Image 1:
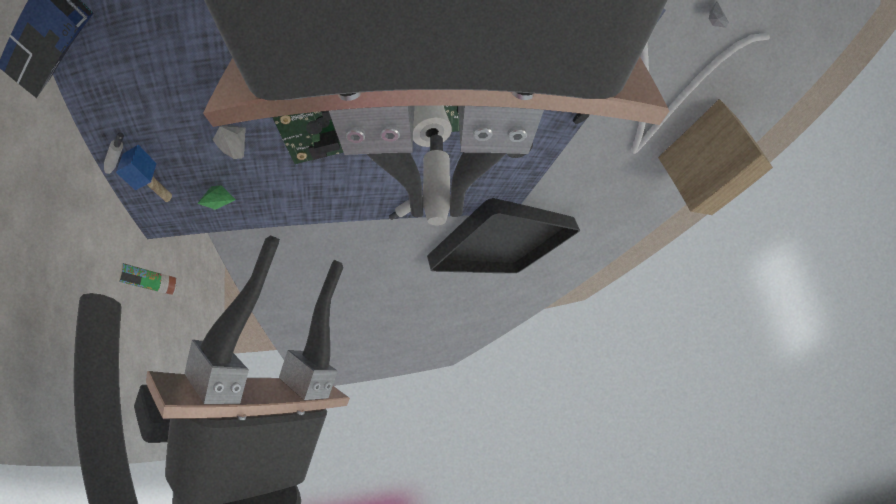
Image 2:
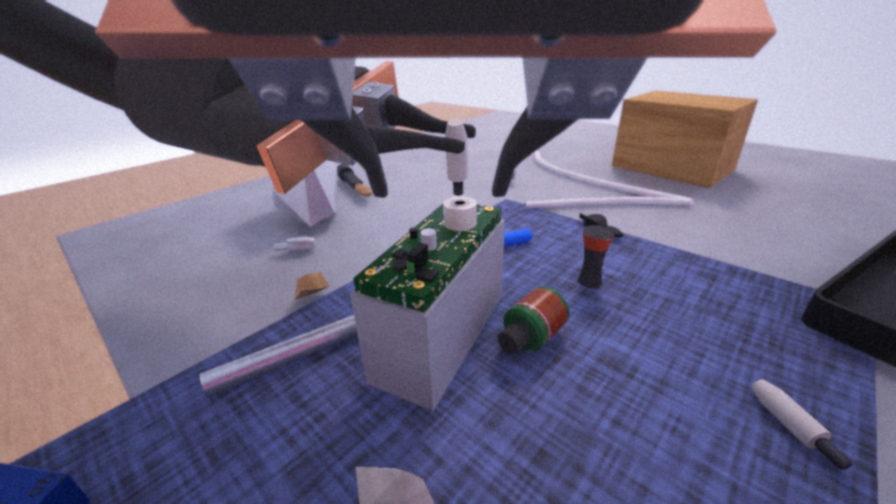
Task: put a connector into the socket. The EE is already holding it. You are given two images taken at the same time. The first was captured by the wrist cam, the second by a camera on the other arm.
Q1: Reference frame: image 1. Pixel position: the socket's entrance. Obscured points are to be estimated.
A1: [432, 132]
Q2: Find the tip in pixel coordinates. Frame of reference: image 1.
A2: [436, 137]
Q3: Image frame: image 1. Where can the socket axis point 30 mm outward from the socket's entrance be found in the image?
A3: [449, 186]
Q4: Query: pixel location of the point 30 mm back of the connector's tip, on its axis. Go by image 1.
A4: [436, 198]
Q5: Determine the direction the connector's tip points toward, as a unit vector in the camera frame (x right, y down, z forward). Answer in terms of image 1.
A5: [-0.01, -0.93, 0.36]
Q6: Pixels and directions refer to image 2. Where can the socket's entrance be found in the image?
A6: [459, 202]
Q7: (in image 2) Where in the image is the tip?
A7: [458, 194]
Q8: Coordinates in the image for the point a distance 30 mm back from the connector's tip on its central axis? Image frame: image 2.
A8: [455, 142]
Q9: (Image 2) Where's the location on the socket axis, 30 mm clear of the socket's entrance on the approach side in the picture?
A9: [459, 145]
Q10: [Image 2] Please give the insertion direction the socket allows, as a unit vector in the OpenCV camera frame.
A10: [0.03, 0.88, 0.48]
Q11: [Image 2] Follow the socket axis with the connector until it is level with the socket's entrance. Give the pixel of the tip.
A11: [458, 201]
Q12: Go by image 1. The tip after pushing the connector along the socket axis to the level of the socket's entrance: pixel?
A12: [434, 130]
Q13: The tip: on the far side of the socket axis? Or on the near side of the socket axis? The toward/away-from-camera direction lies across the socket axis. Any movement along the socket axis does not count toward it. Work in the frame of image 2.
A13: far side
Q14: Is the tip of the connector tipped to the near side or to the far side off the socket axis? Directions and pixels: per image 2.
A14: far side
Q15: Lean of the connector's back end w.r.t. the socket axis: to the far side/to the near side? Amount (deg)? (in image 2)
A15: near side, 14°
